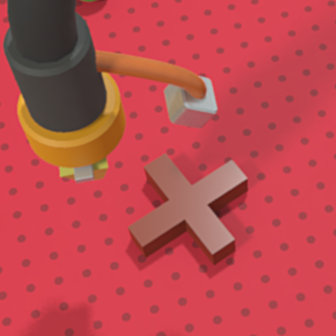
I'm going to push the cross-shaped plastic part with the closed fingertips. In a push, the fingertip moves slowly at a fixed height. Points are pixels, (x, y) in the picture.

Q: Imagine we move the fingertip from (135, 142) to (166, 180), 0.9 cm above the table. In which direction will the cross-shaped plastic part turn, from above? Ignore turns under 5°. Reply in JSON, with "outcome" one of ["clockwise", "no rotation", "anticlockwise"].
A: {"outcome": "no rotation"}
